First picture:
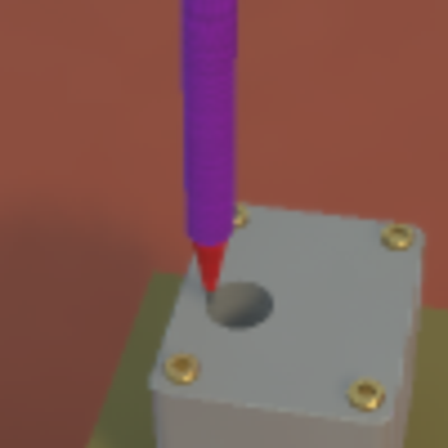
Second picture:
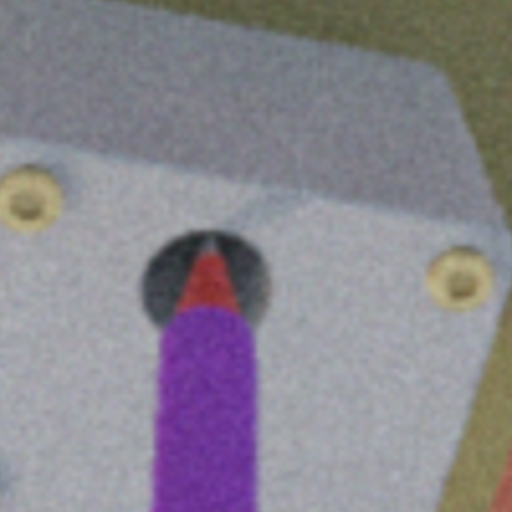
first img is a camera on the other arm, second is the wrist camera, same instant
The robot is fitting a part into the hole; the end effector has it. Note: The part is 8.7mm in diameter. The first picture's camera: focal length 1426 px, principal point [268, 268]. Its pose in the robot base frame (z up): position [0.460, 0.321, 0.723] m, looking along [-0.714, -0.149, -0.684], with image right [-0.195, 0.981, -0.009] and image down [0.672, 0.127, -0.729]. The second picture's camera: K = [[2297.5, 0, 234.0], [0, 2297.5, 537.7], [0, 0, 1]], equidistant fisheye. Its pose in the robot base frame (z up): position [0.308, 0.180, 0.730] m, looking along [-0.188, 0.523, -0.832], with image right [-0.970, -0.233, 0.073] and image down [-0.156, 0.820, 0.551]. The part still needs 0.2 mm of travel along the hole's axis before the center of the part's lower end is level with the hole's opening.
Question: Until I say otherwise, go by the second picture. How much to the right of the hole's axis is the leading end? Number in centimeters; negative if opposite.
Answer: 0.09
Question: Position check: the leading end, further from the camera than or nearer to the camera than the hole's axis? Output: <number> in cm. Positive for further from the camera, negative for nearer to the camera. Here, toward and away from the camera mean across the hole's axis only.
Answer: -0.54
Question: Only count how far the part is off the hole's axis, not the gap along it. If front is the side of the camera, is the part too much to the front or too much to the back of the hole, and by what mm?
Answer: Too much to the front, 5.4 mm.
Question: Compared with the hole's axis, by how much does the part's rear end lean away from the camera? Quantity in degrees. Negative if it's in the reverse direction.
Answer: 1
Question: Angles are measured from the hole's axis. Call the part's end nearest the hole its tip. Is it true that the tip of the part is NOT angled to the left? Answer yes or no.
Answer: yes
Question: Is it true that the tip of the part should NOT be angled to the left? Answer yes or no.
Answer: no
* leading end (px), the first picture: [210, 303]
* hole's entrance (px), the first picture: [239, 304]
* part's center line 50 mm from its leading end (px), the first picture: [209, 101]
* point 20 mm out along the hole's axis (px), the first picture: [236, 225]
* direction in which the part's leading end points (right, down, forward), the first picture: [-0.03, 0.68, 0.73]
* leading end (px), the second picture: [209, 239]
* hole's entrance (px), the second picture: [207, 290]
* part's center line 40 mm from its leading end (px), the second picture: [205, 473]
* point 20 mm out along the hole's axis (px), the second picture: [221, 393]
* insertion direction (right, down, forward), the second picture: [-0.07, -0.55, 0.83]
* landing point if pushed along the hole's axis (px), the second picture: [209, 238]
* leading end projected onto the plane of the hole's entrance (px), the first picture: [210, 304]
